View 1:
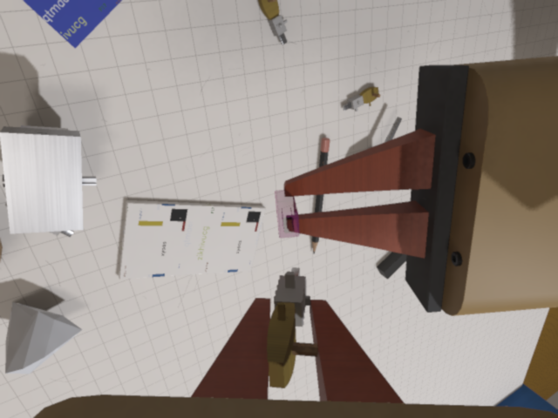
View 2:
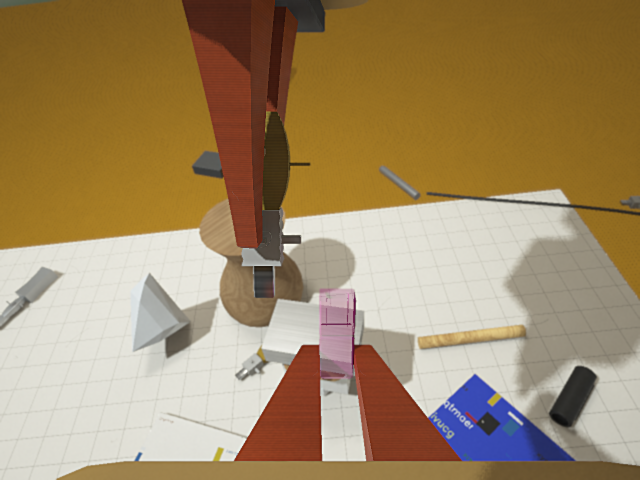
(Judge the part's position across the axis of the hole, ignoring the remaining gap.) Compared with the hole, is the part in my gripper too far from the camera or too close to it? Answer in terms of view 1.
It's too far from the camera.
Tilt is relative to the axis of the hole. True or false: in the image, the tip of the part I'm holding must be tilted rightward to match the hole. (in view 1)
False
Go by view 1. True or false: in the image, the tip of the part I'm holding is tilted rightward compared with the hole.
True
